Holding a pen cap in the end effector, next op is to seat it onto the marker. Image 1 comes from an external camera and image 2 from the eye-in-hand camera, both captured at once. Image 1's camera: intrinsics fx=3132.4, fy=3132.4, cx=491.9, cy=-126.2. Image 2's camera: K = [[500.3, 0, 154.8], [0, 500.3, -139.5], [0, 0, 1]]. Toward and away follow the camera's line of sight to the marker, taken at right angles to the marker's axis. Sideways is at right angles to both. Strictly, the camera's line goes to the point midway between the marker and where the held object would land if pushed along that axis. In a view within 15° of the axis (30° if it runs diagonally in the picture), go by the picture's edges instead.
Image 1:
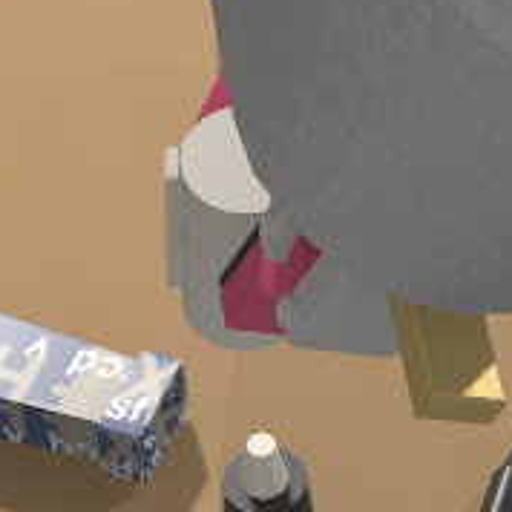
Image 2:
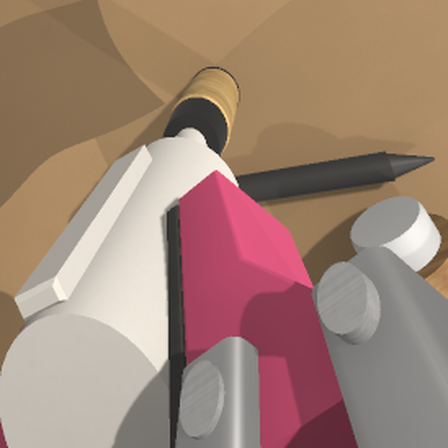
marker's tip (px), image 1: (261, 444)
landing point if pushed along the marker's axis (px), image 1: (255, 415)
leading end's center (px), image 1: (244, 299)
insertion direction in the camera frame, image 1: [0.02, 0.76, 0.65]
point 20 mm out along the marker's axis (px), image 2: (166, 198)
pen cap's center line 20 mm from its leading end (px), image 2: (146, 285)
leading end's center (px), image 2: (183, 197)
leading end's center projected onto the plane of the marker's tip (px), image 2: (205, 141)
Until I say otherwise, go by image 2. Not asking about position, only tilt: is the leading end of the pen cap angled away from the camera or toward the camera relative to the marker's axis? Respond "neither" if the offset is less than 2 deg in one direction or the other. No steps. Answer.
toward
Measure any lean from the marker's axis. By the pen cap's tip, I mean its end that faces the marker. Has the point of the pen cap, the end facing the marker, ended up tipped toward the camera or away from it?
Toward the camera
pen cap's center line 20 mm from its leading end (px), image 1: (245, 228)
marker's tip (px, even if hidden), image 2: (184, 159)
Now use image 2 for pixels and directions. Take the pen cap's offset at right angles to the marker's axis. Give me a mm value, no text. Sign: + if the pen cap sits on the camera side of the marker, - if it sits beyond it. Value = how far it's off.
6
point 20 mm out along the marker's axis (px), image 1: (253, 364)
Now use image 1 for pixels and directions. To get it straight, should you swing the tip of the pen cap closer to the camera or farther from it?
closer
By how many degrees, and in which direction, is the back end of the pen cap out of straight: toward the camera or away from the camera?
9°, toward the camera
